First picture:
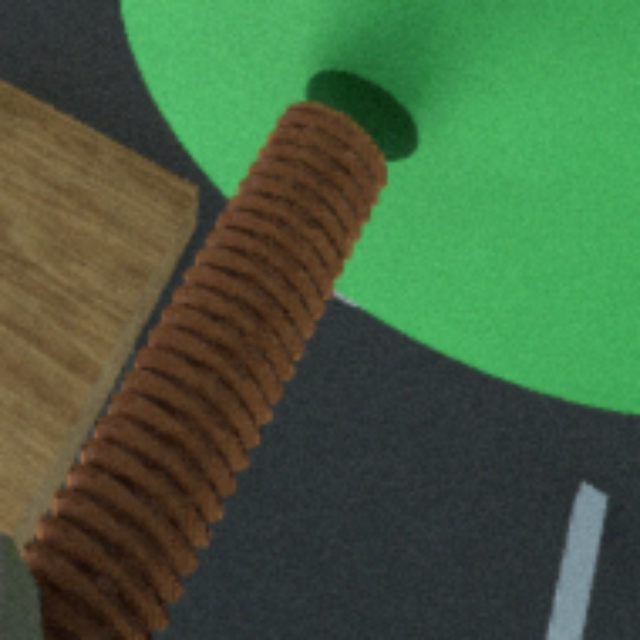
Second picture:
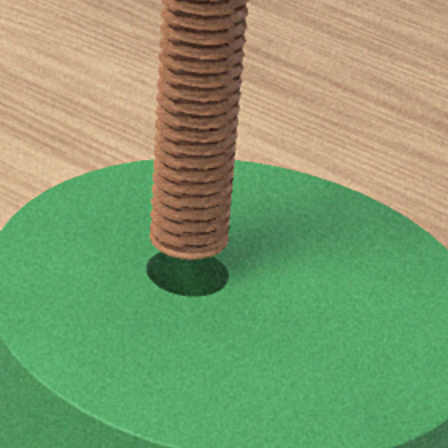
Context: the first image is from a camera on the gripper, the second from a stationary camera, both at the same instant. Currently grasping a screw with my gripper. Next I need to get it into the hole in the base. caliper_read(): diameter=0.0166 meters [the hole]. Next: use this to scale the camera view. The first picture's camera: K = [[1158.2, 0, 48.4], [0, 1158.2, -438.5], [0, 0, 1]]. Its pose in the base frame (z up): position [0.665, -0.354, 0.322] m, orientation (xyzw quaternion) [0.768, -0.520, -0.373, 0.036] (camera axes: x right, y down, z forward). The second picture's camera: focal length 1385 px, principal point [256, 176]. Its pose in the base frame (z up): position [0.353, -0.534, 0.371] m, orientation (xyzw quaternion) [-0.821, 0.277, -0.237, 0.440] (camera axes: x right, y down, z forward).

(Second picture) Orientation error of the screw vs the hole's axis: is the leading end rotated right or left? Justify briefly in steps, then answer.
Leading end at [188, 239]
30 mm back along its center line: [198, 103]
If it were straight, that would be at [208, 106]
The difference has a component of 10.5 px left
At about 5.38 px/mm, that's 10.5 / 5.38 = 2.0 mm
Its rear end leans asin(2.0 / 30) = 4° that way, so its leading end points right
So: Right

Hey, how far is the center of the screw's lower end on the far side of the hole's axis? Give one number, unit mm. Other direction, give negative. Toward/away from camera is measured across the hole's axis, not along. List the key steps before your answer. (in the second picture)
The second picture: leading end at [188, 239], hole at [187, 272]
The first picture: leading end at [335, 143], hole at [360, 115]
Let g be the gap along the axis, d the offset away from the second picture's camera, and s the offset to the right in the second picture
s ≈ -0.7 mm
In the second picture it looks 6.3 mm out along the axis: 0.82 g + 0.57 d = 6.3
In the first picture it looks 4.9 mm out along the axis: 0.82 g - 0.44 d - 0.36 s = 4.9
Solving: g = 6.5 mm, d = 1.6 mm
So: +1.6

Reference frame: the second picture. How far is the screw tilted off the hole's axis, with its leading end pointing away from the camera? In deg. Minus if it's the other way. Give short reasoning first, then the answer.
If it were straight, the screw would be seen about 57° from end-on
It's seen about 58° from end-on
Its rear end leans 58 - 57 = 1° farther from the camera, so its leading end points closer to the camera
So: -1

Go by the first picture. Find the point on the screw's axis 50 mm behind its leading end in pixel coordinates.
[139, 501]

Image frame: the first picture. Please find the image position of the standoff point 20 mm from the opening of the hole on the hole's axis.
[307, 237]

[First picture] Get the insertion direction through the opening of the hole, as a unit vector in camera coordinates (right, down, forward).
[0.54, -0.44, 0.72]

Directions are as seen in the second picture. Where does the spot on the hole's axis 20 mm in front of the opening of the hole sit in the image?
[200, 186]

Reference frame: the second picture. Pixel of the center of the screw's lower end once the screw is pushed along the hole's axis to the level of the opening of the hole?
[184, 267]

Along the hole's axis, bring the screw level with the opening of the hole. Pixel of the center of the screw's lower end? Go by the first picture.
[351, 106]
